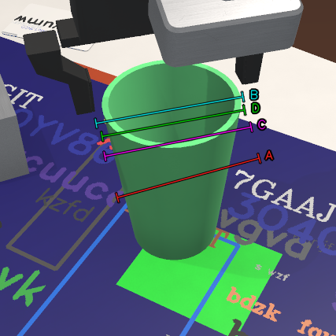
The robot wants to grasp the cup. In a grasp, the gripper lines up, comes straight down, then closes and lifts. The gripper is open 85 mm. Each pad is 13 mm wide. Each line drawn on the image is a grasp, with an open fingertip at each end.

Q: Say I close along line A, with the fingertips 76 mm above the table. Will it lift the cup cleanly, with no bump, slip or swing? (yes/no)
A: no
